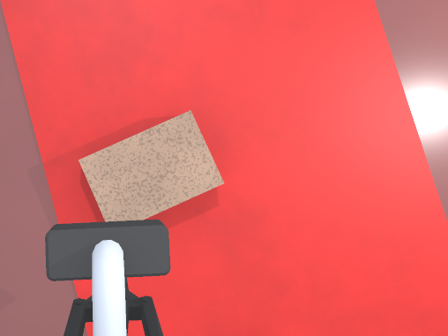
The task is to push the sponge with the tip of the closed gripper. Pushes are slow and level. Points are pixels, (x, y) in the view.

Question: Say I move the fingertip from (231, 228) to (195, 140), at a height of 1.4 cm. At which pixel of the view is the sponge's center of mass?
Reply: (150, 171)

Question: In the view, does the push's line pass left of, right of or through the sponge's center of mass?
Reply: Right of it

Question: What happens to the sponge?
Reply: It slides, and turns counterclockwise by about 35° (seen from above).
